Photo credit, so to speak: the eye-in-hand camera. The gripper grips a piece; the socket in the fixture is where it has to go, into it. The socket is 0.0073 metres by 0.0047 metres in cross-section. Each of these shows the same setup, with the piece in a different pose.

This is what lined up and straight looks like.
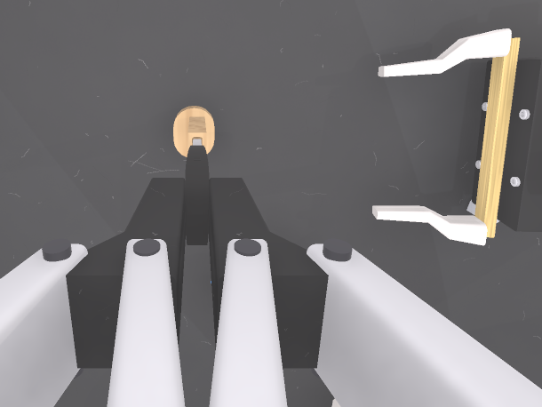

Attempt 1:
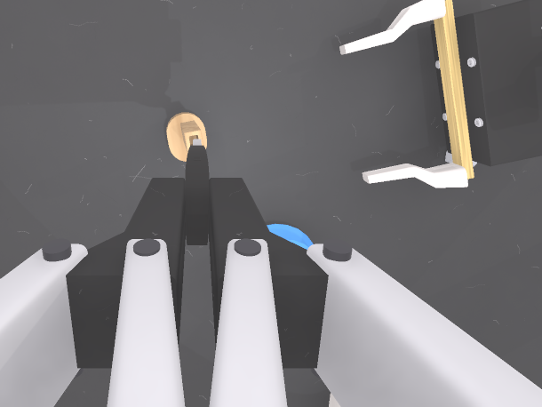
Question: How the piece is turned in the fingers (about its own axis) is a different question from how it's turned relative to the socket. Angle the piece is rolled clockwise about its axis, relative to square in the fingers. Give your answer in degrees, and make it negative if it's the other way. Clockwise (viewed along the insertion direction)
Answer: 0
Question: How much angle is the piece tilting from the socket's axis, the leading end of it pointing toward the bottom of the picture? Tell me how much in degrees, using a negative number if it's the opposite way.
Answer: -5
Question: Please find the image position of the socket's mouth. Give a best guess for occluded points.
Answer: [194, 142]
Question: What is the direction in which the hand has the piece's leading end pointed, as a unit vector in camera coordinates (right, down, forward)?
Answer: [0.00, -0.28, 0.96]
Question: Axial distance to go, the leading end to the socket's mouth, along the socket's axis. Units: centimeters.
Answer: Hard to tell from nearly end-on: about 0.00 to 1.80 cm. A look from the side would settle it.

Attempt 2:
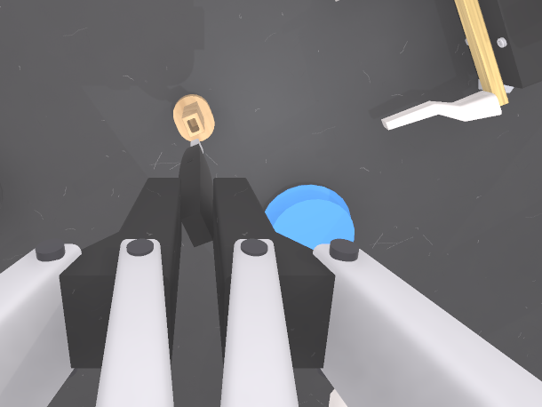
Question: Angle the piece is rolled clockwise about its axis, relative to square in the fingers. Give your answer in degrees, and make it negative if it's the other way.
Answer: -23
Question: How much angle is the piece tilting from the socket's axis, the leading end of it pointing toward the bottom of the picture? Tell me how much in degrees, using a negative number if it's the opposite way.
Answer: 0
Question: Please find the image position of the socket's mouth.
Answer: [193, 125]
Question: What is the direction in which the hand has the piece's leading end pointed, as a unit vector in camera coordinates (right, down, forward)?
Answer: [0.00, -0.28, 0.96]
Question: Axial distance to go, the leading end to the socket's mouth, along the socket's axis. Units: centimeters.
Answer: Hard to tell from nearly end-on: about 0.80 to 2.70 cm. A look from the side would settle it.

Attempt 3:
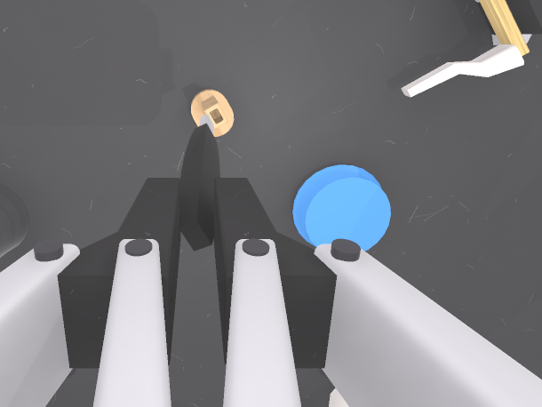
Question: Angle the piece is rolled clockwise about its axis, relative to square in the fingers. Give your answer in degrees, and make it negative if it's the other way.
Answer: -28
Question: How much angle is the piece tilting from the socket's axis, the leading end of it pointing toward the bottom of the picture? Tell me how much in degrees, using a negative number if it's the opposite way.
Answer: -13
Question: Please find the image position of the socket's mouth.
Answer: [216, 116]
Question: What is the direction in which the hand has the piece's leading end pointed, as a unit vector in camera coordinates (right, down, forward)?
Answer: [0.07, -0.45, 0.89]
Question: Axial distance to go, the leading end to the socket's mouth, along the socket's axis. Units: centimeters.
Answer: Hard to tell from nearly end-on: about 0.80 to 2.70 cm. A look from the side would settle it.

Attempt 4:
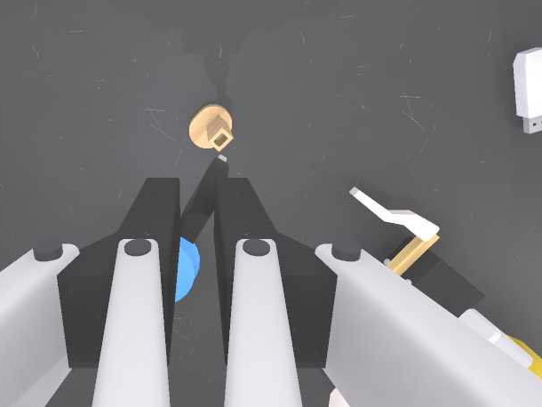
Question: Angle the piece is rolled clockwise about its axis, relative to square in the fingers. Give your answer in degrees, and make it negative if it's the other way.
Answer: 29
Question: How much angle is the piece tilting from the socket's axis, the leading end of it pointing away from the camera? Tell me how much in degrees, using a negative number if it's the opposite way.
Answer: 8
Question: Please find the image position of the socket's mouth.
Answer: [220, 140]
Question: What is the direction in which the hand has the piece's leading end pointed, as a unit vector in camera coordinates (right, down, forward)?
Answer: [0.16, -0.17, 0.97]
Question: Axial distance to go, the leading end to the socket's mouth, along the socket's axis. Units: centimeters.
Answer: 3.03 cm

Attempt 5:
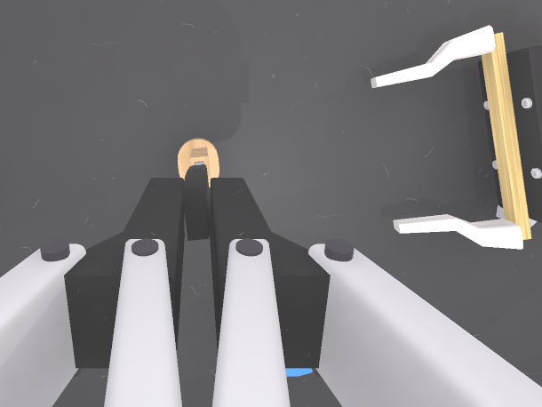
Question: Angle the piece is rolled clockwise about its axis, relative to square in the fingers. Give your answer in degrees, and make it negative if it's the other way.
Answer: -7
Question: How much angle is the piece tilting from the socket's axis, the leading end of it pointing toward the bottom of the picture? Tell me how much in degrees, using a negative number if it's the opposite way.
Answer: 0
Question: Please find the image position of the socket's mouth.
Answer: [200, 168]
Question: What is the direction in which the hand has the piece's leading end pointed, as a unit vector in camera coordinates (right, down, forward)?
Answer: [0.02, -0.12, 0.99]
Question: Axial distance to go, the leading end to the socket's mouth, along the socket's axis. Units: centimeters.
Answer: Hard to tell from nearly end-on: about 0.00 to 0.40 cm. A look from the side would settle it.
